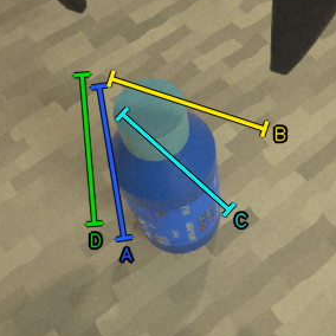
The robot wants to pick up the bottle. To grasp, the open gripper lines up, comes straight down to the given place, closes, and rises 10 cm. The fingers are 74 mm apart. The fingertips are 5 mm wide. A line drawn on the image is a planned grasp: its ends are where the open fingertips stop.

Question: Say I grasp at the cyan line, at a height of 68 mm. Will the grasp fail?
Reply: No
